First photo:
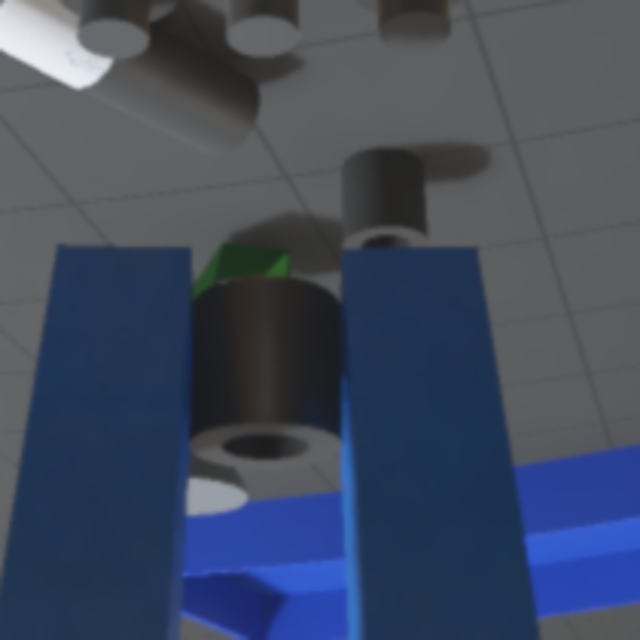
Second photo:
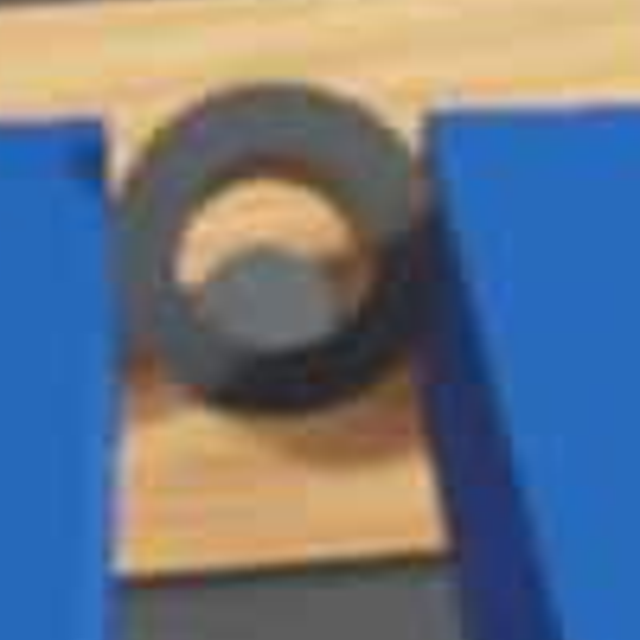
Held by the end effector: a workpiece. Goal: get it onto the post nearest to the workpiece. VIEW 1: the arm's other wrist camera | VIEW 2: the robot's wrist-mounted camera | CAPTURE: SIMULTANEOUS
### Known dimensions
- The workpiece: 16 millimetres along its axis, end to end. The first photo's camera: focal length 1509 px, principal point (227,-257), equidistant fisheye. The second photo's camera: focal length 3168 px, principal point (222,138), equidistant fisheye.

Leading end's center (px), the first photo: (266,303)
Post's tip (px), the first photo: (263,37)
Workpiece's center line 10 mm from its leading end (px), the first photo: (266,391)
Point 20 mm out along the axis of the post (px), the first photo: (262,188)
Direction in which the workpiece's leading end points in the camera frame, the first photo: [0.02, -0.71, 0.70]
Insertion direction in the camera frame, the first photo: [0.02, -0.71, 0.70]
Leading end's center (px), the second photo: (267,271)
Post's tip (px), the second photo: (263,313)
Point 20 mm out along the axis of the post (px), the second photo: (271,295)
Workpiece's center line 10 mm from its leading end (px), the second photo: (272,257)
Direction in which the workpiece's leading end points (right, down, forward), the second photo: [-0.01, 0.10, 0.99]
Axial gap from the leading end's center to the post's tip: 33.6 mm
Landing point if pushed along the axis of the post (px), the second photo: (254,305)
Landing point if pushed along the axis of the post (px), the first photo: (267,39)
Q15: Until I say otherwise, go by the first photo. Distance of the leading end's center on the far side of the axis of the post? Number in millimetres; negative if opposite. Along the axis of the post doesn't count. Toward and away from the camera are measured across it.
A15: 0.5
